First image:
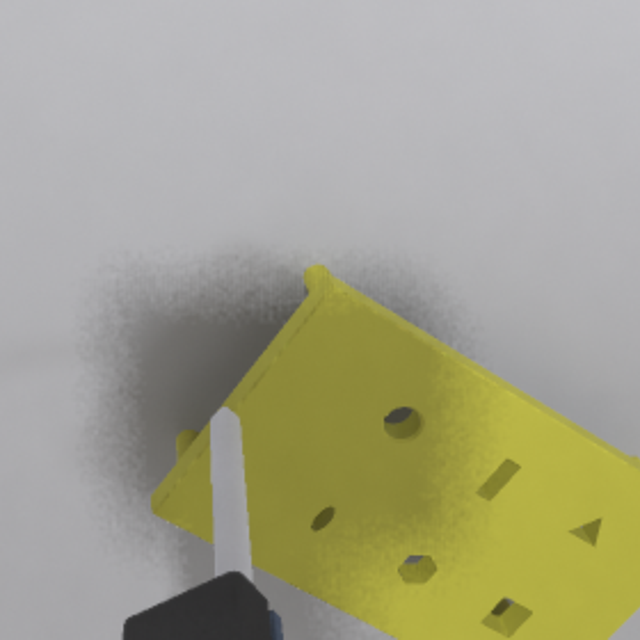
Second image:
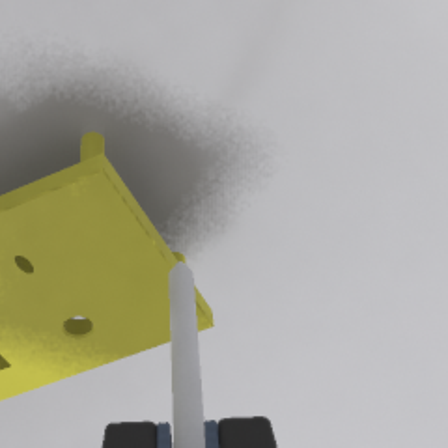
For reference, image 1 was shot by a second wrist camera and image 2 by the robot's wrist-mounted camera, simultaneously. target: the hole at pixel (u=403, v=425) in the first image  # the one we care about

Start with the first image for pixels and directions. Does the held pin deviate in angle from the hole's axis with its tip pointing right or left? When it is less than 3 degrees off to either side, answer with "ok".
right
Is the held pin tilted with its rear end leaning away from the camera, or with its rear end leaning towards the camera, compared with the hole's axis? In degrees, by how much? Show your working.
Tip at (224, 410)
20 mm back along its center line: (230, 514)
If it were straight, that would be at (240, 502)
The difference has a component of 9.3 px away from the camera
At about 5.93 px/mm, that's 9.3 / 5.93 = 1.6 mm
Its rear end leans asin(1.6 / 20) = 5° that way, so its tip points towards the camera
=> away, 5 degrees
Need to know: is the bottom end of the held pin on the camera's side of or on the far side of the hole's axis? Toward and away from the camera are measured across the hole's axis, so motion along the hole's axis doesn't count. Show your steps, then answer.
The first image: tip at (224, 410), hole at (403, 425)
The second image: tip at (180, 264), hole at (78, 327)
Let g be the gap along the axis, d the offset away from the first image's camera, and s the offset to the right in the first image
s ≈ -27.1 mm
In the first image it looks -12.3 mm out along the axis: 0.66 g + 0.75 d + 0.1 s = -12.3
In the second image it looks 19.6 mm across the axis (right is positive): -0.99 d - 0.13 s = 19.6
Solving: g = 3.9 mm, d = -16.2 mm
=> camera's side
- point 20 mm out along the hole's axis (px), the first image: (446, 515)
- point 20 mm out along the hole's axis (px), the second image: (74, 420)
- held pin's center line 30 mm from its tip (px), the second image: (187, 404)
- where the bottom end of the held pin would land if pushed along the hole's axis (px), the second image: (178, 249)
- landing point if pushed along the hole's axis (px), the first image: (221, 395)
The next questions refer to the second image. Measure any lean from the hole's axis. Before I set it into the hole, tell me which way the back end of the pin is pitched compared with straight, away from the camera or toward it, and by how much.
Toward the camera by 6°
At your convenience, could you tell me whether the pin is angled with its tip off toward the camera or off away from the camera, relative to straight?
Away
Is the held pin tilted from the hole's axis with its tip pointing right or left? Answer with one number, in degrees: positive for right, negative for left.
3
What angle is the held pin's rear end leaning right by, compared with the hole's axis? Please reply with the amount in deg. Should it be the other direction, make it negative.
-3
